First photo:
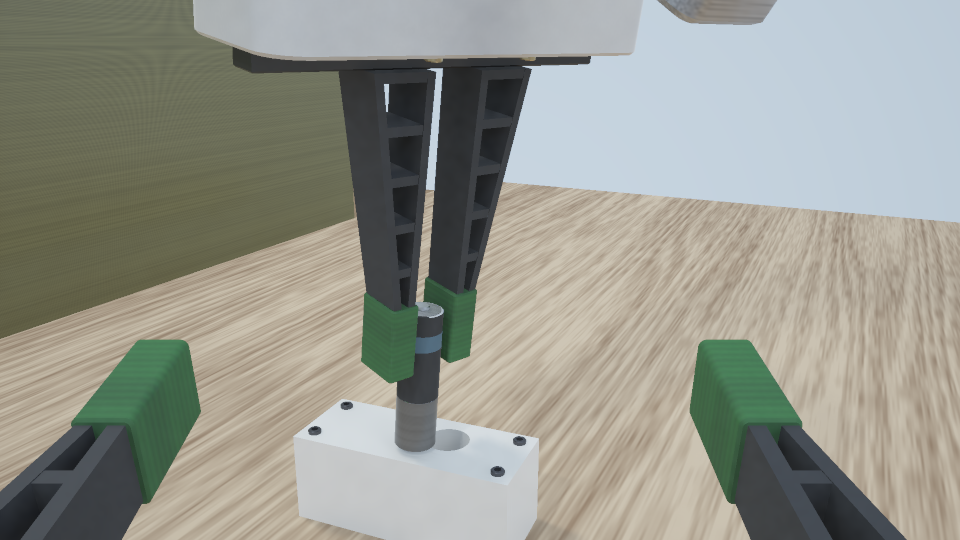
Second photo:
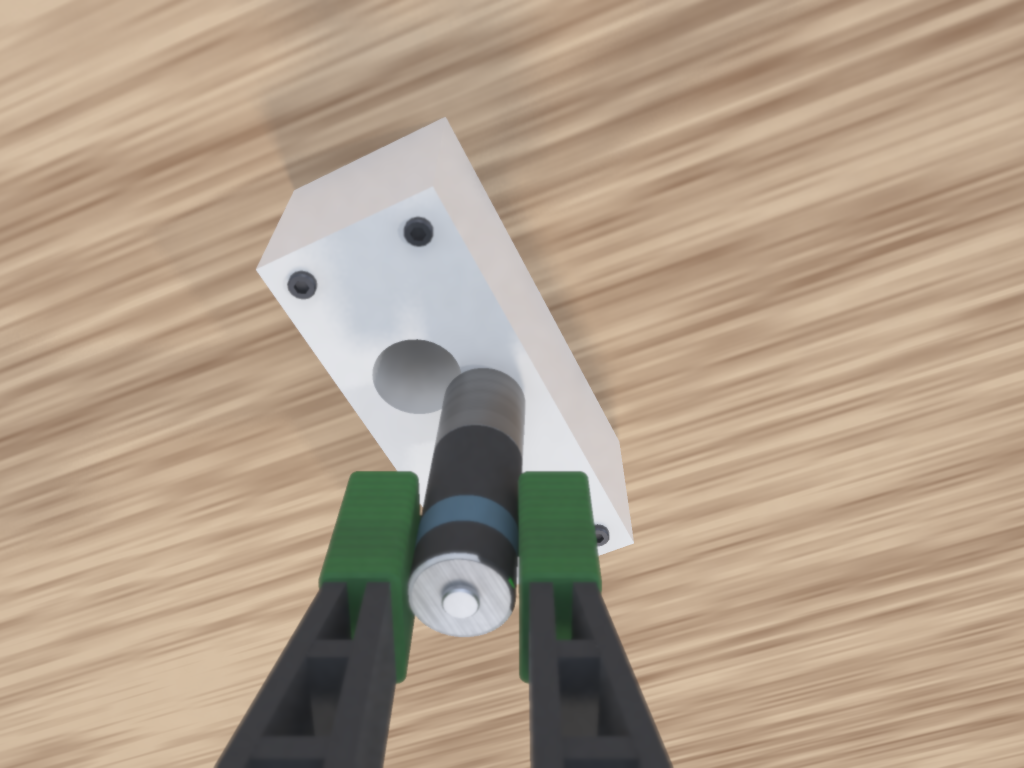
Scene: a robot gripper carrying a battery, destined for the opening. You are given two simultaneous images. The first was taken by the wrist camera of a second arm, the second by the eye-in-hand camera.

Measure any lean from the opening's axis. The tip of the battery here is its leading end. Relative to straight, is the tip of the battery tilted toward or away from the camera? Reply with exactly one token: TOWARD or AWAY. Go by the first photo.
AWAY

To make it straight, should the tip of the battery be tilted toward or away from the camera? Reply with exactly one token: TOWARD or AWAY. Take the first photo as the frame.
TOWARD

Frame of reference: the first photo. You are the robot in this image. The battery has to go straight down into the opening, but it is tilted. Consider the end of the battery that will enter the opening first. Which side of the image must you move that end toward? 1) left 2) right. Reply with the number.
2

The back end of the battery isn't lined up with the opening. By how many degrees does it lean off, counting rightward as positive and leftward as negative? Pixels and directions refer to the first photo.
+4°

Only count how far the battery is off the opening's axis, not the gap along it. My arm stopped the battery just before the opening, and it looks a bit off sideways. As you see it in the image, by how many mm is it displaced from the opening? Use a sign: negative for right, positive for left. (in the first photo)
+11.7 mm

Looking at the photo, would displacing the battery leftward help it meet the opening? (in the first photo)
No

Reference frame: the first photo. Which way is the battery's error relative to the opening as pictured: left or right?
Left

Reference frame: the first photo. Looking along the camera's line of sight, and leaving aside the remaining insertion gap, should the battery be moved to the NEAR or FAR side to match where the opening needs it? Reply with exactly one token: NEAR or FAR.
FAR

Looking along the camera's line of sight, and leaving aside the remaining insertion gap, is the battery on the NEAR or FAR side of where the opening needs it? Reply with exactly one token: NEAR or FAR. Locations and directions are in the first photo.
NEAR
